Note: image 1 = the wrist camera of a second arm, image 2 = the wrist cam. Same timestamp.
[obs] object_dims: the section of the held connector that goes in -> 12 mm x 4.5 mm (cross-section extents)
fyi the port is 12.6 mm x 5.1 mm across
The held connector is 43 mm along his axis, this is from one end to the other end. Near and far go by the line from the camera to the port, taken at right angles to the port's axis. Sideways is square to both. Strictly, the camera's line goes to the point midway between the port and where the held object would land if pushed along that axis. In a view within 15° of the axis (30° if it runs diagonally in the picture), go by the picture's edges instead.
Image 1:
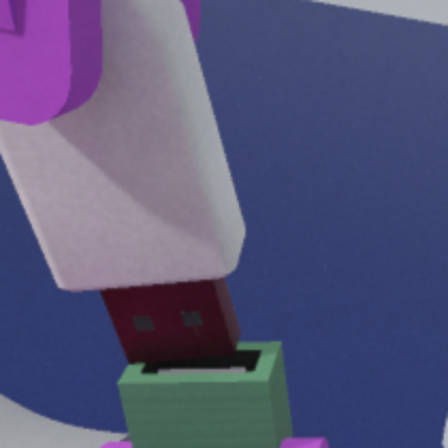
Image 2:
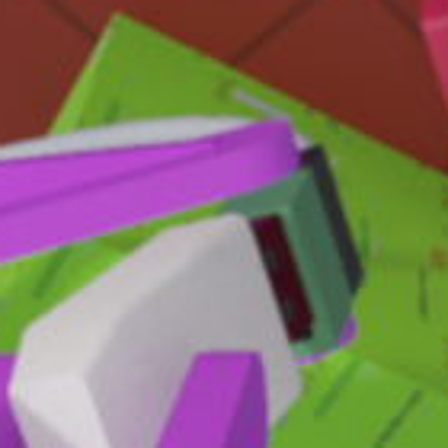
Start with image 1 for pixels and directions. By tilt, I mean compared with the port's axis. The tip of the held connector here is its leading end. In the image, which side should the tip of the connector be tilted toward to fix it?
Left
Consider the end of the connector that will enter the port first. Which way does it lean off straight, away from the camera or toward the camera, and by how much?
Away from the camera, 8°
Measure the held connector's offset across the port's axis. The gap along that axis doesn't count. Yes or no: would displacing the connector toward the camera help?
Yes
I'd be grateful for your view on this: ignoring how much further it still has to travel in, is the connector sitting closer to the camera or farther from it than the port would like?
farther
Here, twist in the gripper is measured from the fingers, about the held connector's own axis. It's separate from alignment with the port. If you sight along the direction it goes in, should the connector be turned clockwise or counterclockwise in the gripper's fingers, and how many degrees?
Clockwise, 16 degrees
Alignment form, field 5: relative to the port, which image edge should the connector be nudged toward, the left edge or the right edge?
Right edge
